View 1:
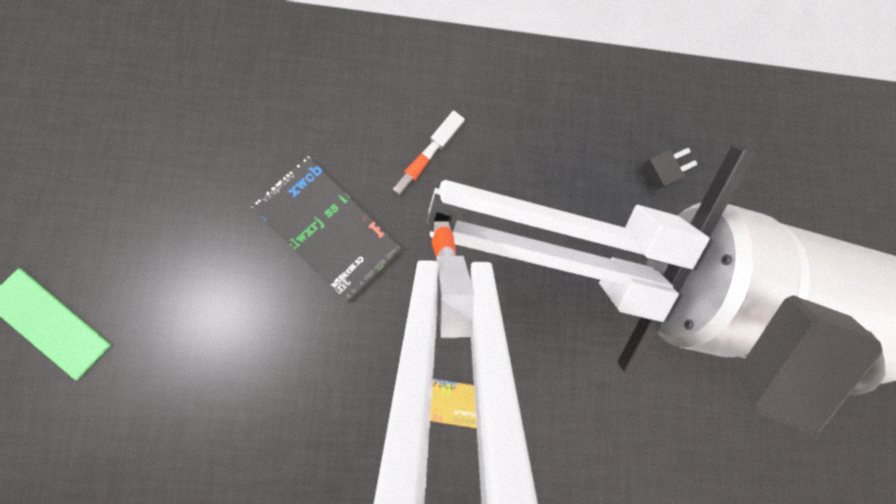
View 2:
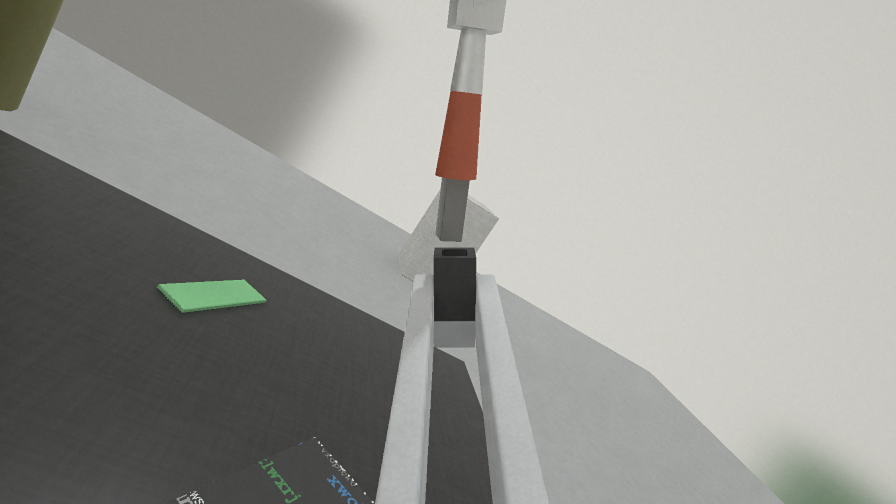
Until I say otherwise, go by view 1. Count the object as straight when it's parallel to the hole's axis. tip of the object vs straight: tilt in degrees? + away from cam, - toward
+6°
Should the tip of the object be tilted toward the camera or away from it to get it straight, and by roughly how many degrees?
Toward the camera, 6°
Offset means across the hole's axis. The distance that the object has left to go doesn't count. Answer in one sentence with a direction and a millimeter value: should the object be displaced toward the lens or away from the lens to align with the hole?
It should be displaced 2 mm toward the lens.
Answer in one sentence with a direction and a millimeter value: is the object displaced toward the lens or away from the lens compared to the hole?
It is displaced 2 mm away from the lens.
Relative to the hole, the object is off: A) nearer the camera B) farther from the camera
B
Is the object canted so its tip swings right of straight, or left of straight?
Left
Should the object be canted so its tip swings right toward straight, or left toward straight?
Right
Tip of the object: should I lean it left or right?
Right.
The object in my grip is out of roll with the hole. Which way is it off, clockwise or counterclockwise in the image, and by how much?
Counterclockwise, by 15°.
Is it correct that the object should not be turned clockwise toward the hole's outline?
No
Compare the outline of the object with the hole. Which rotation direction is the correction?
Clockwise
